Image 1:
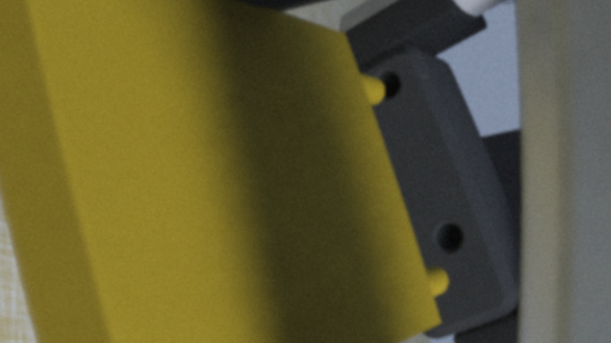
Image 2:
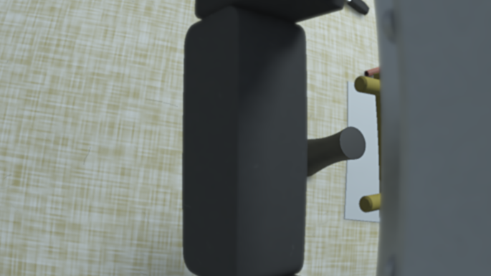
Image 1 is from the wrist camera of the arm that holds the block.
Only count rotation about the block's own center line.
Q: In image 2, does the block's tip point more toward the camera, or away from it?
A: toward
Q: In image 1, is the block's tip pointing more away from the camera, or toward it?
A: away
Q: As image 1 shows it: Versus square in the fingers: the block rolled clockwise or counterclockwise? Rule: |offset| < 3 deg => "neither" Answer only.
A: counterclockwise
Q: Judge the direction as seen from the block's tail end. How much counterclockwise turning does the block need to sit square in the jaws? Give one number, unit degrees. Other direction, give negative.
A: -19
